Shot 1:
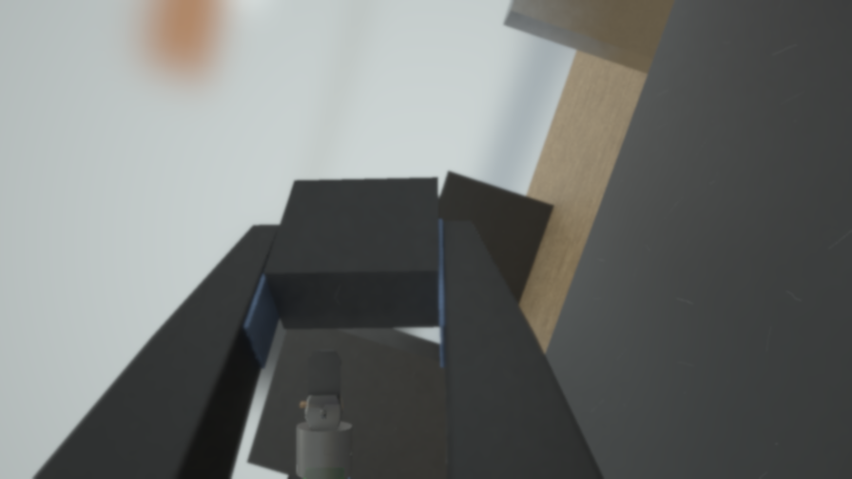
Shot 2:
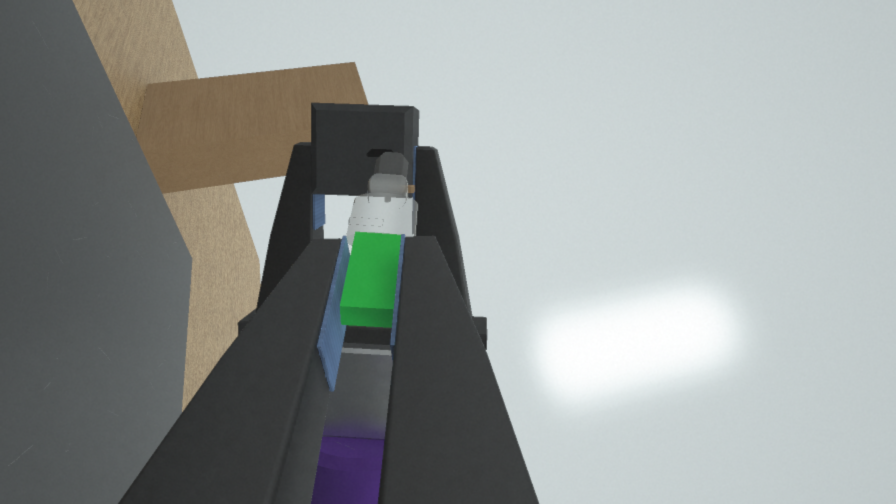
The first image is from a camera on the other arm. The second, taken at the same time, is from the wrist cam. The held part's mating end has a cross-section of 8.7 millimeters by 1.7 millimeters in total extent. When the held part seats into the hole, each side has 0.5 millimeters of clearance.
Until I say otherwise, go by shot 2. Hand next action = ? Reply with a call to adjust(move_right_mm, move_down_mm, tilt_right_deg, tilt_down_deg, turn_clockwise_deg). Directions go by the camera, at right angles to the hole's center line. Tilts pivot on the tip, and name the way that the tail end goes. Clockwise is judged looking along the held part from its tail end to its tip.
adjust(-7.8, -0.5, -3, -31, -4)
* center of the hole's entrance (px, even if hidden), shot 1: [339, 286]
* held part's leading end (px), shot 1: [324, 350]
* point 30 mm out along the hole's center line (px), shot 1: [356, 358]
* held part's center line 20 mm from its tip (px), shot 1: [324, 417]
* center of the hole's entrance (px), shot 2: [381, 153]
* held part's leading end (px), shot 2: [393, 154]
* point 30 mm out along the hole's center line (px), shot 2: [361, 152]
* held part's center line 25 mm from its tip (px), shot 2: [385, 207]
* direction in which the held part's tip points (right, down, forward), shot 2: [0.00, -0.65, 0.76]
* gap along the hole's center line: 25 mm
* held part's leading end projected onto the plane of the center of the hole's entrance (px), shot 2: [405, 154]
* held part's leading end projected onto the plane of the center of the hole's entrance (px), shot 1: [306, 287]
